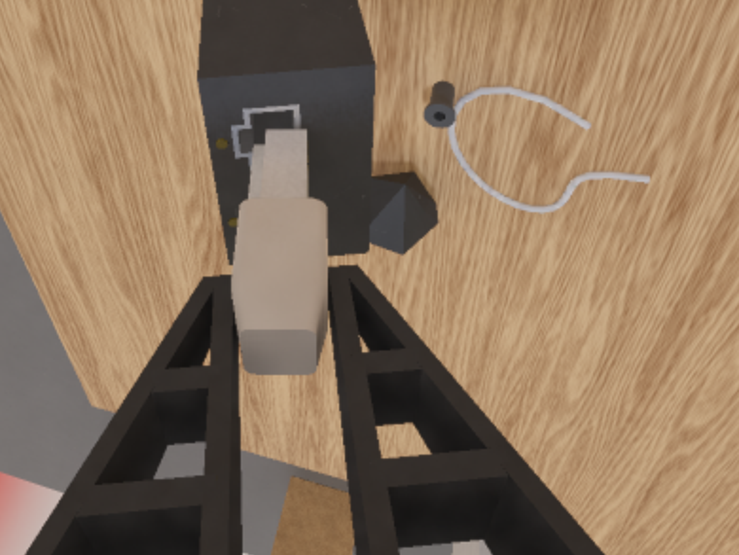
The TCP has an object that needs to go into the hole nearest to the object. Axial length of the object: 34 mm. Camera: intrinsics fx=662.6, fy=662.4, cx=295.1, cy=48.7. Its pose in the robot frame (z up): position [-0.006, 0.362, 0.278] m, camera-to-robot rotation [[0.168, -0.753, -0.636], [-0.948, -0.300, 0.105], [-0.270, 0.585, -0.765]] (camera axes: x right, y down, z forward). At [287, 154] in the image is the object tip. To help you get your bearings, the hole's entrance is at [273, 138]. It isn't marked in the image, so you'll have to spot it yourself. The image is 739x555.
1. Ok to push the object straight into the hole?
No. Tilt the object's rear end 6 degrees right, pivoting on its tip. Shift the object 2 mm left and 3 mm to the near side. Then guide it straight in.
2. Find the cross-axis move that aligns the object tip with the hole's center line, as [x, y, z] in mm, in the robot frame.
[2.6, 2.6, 0.7]
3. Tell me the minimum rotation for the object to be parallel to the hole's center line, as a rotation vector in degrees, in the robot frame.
[5, 2, 0]
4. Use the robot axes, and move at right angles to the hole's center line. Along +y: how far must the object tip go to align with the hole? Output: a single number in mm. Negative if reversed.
+3
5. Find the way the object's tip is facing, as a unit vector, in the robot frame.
[-0.04, 0.24, -0.97]
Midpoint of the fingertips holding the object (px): [281, 288]
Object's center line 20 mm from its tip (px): [283, 257]
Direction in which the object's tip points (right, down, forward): [0.02, -0.61, 0.79]
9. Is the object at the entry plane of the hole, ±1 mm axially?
Yes
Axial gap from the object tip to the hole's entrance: 1 mm
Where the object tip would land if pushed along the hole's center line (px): [287, 151]
